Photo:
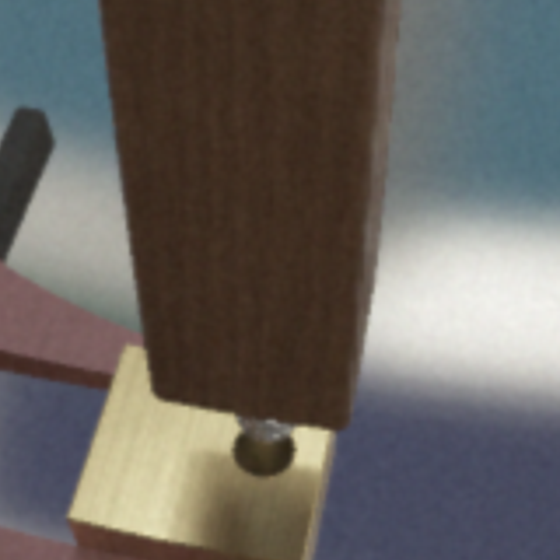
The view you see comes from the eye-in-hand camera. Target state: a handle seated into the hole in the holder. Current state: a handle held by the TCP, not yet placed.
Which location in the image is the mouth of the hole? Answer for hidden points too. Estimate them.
(264, 449)

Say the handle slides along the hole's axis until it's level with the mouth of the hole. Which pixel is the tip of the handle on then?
(268, 464)

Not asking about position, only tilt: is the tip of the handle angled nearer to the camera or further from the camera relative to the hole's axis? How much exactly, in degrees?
0°

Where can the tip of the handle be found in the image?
(267, 415)

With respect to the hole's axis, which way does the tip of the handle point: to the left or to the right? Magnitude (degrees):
0°

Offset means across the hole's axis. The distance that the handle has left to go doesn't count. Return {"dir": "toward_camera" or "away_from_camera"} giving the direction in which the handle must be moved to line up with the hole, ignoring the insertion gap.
{"dir": "away_from_camera"}

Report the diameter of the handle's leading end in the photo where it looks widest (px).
64 px

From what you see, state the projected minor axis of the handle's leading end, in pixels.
54 px

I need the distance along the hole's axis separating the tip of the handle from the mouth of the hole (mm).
16 mm

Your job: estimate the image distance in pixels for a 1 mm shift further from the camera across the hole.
6.5

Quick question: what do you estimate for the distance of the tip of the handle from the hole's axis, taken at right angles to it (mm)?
2 mm
